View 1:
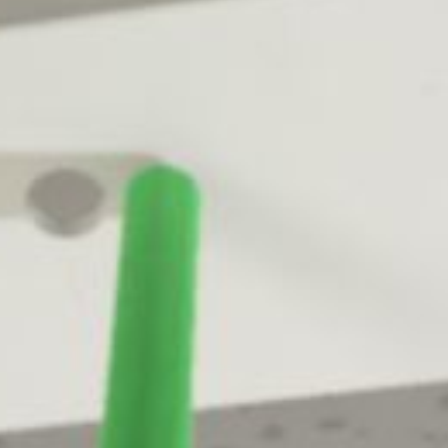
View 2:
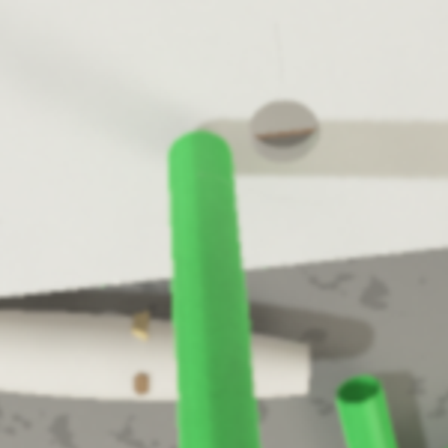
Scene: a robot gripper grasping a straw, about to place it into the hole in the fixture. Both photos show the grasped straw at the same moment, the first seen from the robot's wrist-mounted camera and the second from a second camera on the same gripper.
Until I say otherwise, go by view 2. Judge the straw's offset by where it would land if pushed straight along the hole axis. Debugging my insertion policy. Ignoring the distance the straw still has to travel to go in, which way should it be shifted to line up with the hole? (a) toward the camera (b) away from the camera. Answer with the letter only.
a
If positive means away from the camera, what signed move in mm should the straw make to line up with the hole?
-2.3 mm
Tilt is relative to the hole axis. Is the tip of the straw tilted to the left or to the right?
The tip is tilted to the left.
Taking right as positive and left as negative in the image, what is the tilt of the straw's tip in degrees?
-4°
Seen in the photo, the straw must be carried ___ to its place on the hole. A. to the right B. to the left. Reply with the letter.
A
